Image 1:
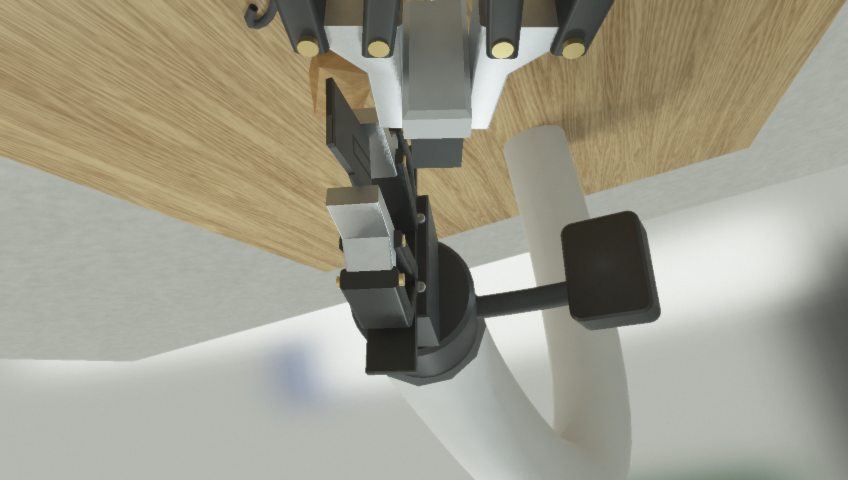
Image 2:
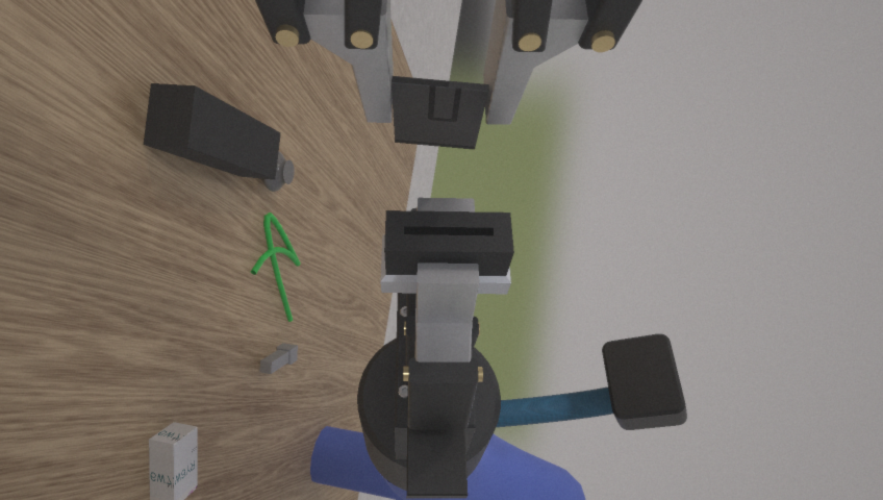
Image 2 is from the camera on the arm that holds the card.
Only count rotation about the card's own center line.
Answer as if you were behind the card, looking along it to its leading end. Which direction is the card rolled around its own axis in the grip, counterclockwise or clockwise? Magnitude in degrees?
Clockwise, 5 degrees

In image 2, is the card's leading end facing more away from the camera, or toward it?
Away
